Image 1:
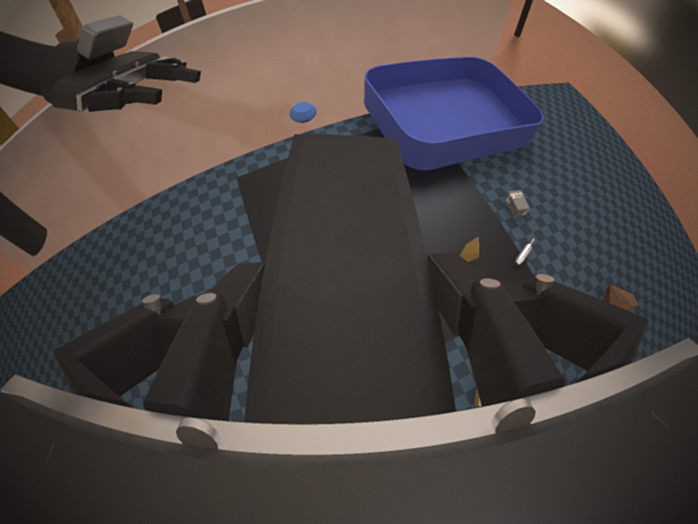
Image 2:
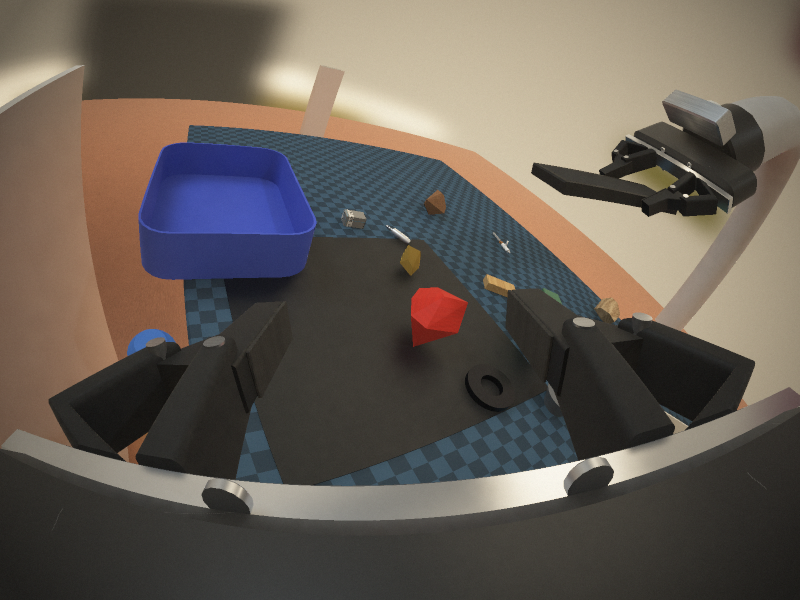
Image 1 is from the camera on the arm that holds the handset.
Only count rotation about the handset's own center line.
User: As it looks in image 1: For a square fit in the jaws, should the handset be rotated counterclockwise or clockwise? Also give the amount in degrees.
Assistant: 5 degrees counterclockwise
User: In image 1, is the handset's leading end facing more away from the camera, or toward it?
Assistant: away
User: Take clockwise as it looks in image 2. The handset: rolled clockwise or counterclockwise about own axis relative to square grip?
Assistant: counterclockwise
